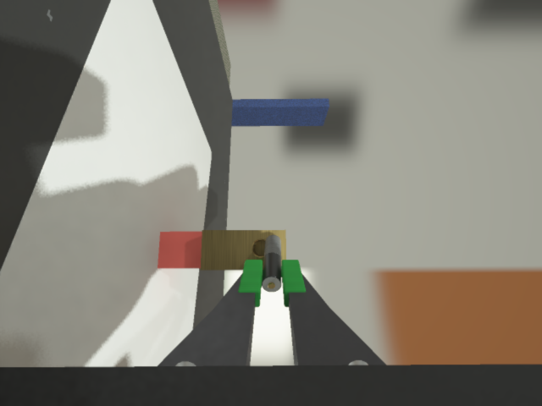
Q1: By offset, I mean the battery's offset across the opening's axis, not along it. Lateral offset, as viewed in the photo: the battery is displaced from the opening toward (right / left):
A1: Right
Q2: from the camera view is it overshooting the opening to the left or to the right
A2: to the right
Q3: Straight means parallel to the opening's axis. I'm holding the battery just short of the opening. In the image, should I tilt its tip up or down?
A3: Down
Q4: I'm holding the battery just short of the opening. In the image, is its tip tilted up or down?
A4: Up
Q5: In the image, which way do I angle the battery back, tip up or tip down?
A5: Tip down
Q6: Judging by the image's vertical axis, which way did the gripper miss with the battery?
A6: Up
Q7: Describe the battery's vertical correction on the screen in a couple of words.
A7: Move it down
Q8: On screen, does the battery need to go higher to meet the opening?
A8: No
